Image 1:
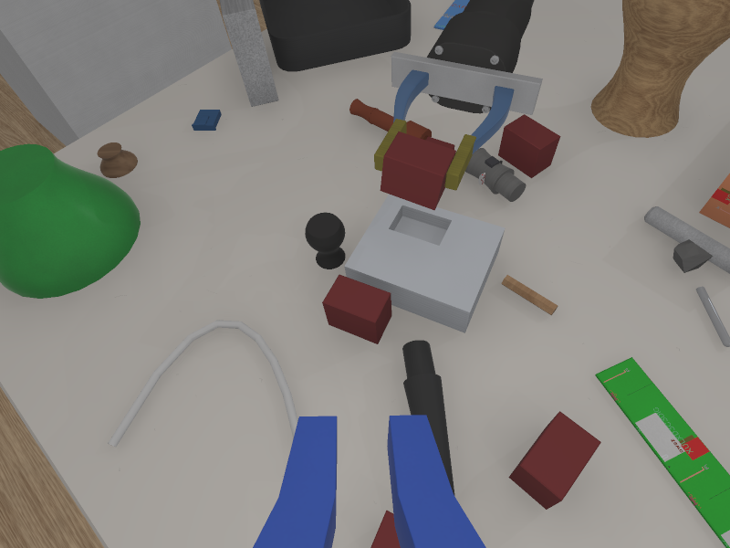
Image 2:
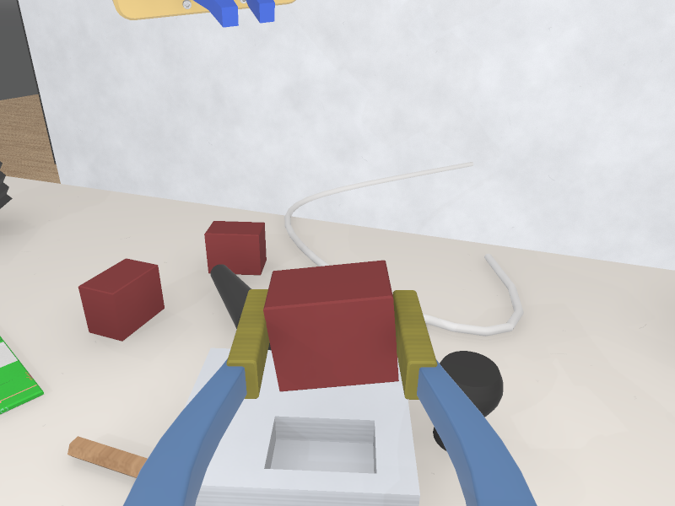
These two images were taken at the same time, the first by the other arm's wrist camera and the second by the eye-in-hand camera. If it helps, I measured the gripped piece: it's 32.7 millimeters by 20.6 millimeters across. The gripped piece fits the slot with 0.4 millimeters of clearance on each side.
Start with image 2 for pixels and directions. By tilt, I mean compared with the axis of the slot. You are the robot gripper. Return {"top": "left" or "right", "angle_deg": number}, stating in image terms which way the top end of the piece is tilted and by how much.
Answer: {"top": "left", "angle_deg": 7}
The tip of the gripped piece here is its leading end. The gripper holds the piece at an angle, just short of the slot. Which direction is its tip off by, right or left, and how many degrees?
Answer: Right, 7 degrees
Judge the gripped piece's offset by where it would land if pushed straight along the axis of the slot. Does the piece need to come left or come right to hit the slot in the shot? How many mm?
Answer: Left, 4.6 mm
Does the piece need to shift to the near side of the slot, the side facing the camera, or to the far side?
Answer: near
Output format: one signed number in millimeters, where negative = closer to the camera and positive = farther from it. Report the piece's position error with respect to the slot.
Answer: 0.9
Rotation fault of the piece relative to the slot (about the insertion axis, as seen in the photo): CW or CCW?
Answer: CCW
